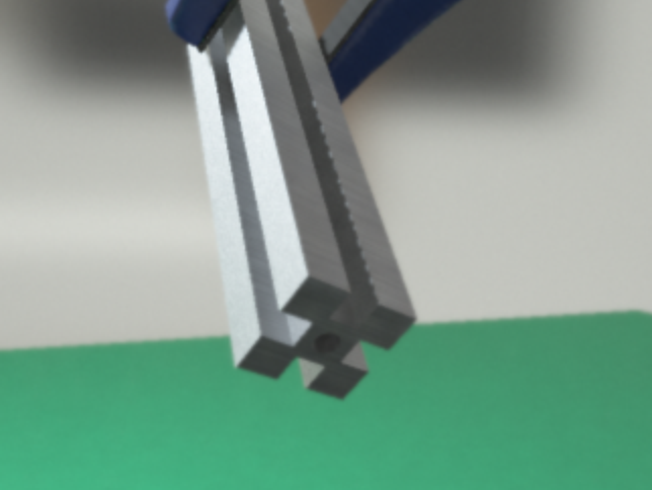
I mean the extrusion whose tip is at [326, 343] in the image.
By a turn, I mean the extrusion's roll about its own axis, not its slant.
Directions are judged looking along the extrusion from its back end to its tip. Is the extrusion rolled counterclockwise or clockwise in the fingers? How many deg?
clockwise, 7 degrees
